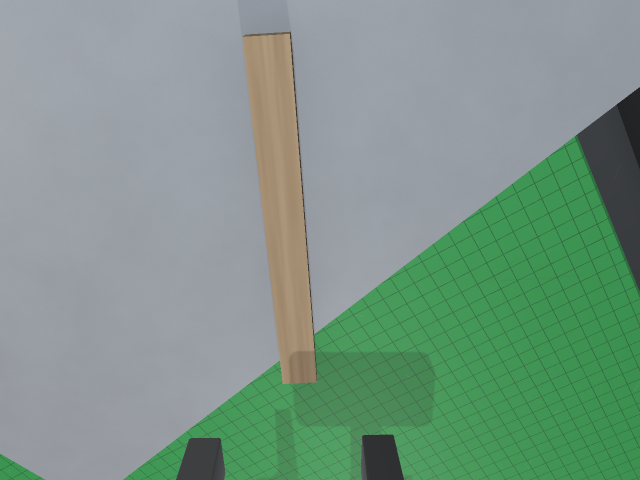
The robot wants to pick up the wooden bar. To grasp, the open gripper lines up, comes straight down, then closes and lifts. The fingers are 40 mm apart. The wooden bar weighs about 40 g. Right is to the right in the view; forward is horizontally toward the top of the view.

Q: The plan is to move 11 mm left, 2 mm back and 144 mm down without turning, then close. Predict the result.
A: The fingers miss it, and close on air.

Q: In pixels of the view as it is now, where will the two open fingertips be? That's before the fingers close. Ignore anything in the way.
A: [244, 240] and [317, 239]

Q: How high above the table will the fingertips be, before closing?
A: 21 mm
